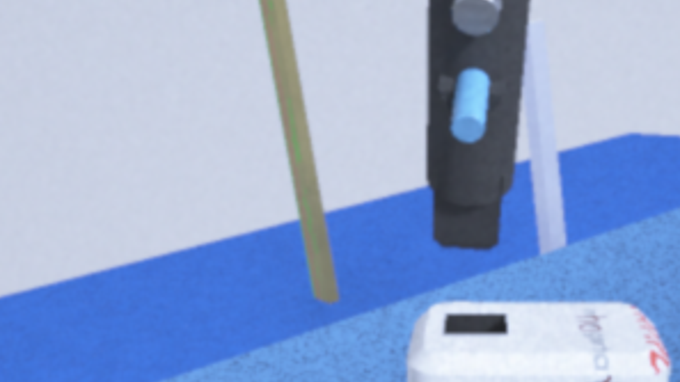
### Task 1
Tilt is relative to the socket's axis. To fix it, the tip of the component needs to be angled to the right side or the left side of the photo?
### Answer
It needs to be angled to the right side.
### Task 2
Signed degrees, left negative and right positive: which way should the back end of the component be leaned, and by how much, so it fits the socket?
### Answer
-3°
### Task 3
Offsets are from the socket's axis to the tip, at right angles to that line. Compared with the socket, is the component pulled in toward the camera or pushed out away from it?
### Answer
Pulled in
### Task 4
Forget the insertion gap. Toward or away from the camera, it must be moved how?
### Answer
Away from the camera
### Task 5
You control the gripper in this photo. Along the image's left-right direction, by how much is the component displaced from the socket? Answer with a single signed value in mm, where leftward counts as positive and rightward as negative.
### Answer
+0.9 mm
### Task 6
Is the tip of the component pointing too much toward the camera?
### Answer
No
